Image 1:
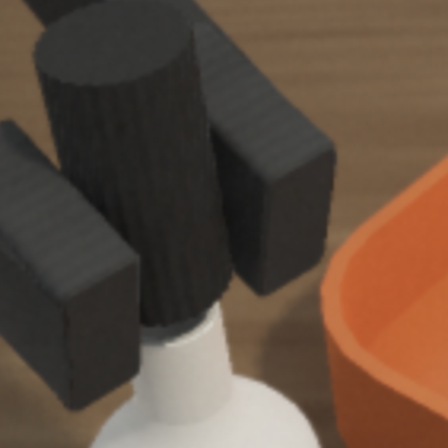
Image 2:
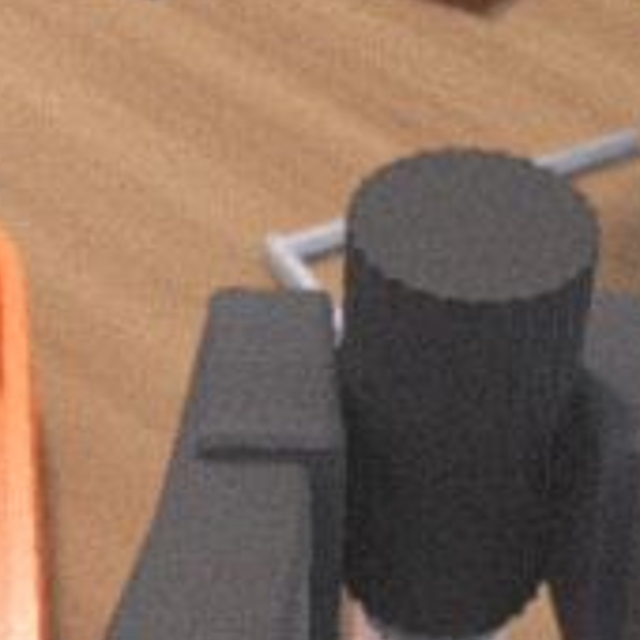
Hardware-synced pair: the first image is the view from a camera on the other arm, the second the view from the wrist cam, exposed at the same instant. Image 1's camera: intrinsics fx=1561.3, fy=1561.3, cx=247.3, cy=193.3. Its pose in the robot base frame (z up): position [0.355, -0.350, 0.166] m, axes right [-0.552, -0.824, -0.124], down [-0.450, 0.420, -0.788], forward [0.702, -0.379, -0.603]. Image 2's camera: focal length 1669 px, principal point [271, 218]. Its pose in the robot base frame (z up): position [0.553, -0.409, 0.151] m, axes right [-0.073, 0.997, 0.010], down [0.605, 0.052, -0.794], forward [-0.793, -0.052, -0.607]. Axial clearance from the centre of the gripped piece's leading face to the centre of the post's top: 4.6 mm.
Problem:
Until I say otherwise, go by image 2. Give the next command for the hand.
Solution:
It's lined up and straight, so guide it straight on.
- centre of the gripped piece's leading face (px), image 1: [161, 278]
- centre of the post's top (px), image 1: [168, 310]
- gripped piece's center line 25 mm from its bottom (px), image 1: [121, 82]
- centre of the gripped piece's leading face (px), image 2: [438, 553]
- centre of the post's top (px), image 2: [433, 596]
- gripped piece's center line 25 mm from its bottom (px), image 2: [466, 281]
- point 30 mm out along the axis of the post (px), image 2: [467, 277]
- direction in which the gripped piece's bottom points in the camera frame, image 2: [-0.01, 0.79, 0.61]
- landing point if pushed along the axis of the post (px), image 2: [433, 595]
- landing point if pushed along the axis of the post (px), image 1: [168, 310]
